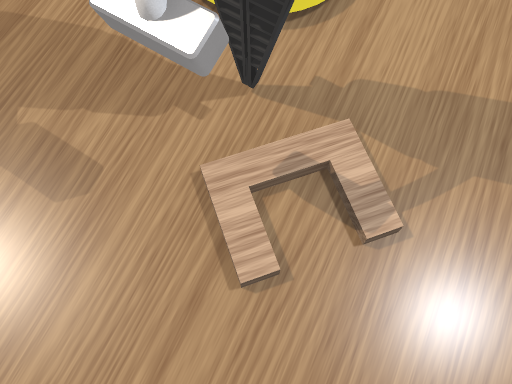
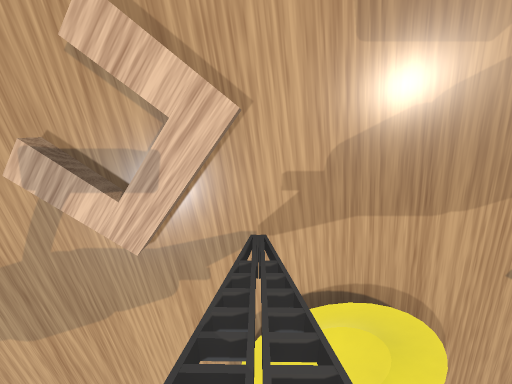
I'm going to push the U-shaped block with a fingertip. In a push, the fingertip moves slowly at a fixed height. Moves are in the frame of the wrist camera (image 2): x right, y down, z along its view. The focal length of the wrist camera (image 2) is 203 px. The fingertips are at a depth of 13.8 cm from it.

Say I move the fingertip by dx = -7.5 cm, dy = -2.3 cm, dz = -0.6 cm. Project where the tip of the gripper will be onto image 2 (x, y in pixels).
(143, 206)

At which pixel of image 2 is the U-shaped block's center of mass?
(134, 151)

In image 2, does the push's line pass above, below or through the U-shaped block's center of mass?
Below it

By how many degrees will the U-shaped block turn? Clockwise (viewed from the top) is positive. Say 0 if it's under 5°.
14

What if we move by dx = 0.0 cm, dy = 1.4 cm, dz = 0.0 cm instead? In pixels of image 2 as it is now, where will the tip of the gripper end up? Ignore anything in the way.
(258, 260)
